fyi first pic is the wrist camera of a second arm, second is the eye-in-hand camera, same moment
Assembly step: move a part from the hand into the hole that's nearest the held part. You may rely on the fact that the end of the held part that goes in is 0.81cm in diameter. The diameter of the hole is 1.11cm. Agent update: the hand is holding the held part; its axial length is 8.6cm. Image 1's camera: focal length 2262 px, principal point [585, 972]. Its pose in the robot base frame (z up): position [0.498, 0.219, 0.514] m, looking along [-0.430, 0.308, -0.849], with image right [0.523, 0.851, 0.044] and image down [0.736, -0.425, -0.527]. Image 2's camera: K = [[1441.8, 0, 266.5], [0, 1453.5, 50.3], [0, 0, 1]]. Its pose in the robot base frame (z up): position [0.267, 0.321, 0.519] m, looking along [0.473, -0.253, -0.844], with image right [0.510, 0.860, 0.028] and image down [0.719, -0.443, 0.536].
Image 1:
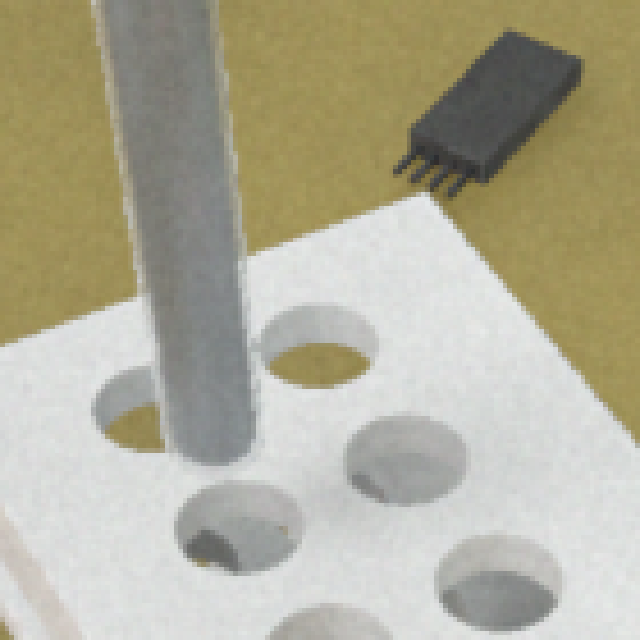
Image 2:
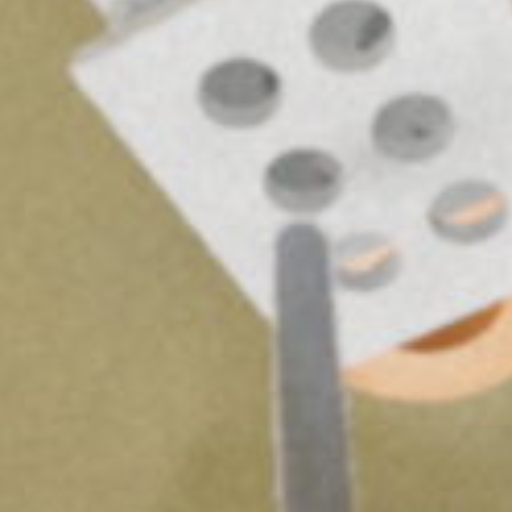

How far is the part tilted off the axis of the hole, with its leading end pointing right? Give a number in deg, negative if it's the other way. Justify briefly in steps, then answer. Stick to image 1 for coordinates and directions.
Leading end at [216, 446]
30 mm back along its center line: [173, 134]
If it were straight, that would be at [175, 134]
The difference has a component of 1.9 px left
At about 14.46 px/mm, that's 1.9 / 14.46 = 0.1 mm
Its back end leans asin(0.1 / 30) = 0° that way
Answer: 0
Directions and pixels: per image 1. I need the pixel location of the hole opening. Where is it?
[239, 527]
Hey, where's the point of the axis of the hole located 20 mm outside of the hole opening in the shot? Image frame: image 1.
[217, 348]
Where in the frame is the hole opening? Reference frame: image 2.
[304, 181]
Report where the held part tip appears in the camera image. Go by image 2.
[300, 237]
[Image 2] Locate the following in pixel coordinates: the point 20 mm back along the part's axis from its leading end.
[307, 351]
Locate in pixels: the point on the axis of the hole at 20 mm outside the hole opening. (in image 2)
[312, 284]
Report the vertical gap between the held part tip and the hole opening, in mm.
10.4
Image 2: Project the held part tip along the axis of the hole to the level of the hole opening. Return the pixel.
[296, 186]
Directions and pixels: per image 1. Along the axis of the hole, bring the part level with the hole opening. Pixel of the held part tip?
[227, 534]
